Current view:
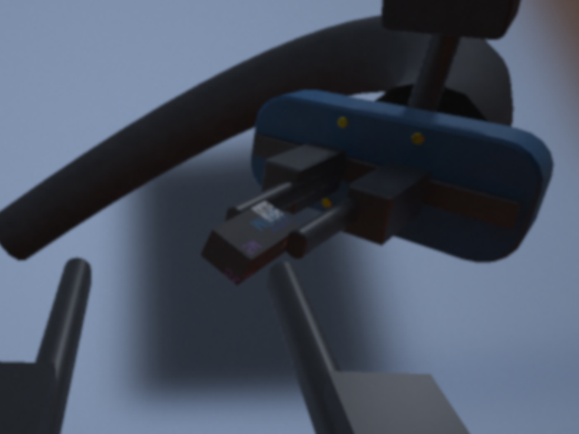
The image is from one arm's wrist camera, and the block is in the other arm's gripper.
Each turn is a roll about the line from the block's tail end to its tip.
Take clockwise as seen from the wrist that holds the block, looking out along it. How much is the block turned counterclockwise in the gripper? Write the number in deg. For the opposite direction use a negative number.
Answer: 18
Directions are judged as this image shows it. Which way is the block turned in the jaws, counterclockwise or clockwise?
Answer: clockwise
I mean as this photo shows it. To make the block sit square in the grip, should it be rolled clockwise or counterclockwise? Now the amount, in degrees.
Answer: counterclockwise, 18 deg
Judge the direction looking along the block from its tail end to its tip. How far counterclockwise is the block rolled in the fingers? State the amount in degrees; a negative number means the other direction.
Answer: 18
